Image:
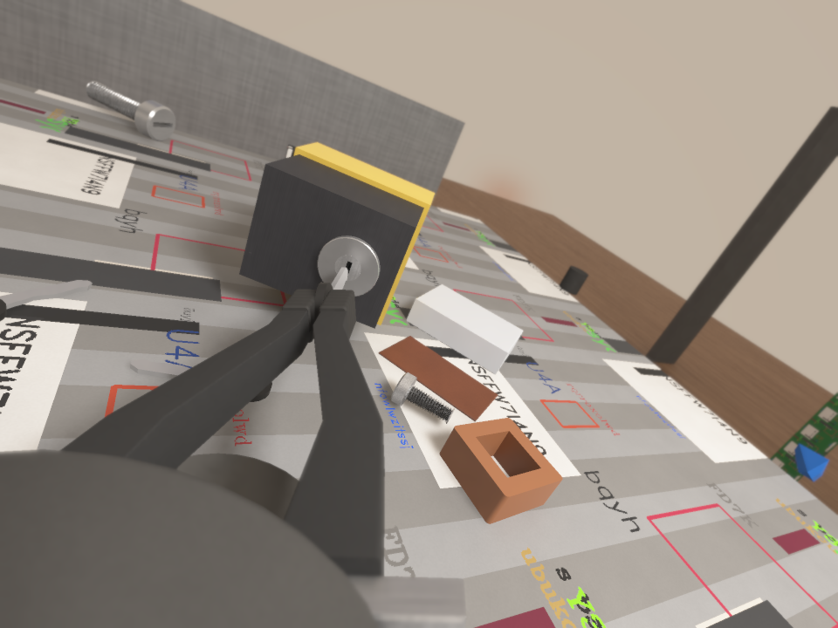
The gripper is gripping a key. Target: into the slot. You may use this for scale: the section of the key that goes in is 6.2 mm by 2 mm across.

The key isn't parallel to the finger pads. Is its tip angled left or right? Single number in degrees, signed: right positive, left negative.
0

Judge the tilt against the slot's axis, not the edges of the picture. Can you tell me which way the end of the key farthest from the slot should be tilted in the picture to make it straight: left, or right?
Left

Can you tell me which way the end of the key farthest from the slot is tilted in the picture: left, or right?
Right

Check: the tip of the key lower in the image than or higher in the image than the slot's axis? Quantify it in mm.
Lower, 0.6 mm

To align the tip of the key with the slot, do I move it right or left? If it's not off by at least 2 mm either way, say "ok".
ok

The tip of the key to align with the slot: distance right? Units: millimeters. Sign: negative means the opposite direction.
0.4

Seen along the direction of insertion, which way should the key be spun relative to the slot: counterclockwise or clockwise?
It should be spun clockwise.

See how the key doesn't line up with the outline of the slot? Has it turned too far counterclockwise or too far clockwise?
counterclockwise
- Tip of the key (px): (345,271)
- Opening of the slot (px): (347,268)
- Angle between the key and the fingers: 0 deg
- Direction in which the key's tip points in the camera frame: [0.03, -0.40, 0.92]
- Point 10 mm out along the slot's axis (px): (342,275)
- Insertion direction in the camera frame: [0.09, -0.42, 0.90]
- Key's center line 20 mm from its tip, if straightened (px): (333,288)
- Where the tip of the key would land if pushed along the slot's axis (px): (347,269)
